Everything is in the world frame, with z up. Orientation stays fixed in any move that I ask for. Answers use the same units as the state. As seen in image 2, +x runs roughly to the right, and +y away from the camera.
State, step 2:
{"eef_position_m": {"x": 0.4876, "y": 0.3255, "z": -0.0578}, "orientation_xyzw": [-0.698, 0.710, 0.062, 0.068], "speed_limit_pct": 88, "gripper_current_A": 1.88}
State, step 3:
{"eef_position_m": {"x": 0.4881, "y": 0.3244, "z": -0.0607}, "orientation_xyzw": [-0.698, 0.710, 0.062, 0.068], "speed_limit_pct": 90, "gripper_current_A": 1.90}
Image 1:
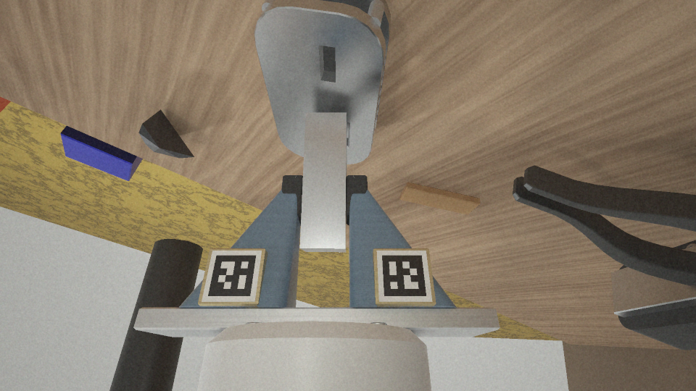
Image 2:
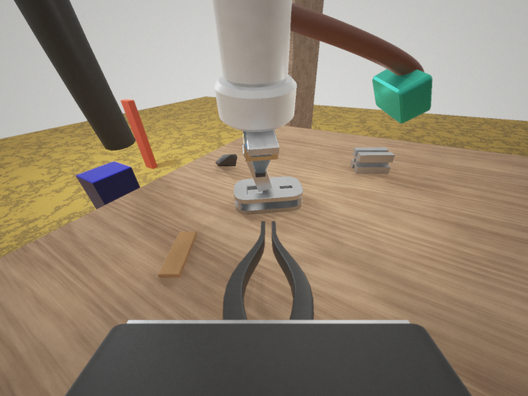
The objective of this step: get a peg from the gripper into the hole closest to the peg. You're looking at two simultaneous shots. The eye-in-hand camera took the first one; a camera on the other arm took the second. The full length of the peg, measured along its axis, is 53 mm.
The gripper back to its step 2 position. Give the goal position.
{"x": 0.4876, "y": 0.3255, "z": -0.0578}
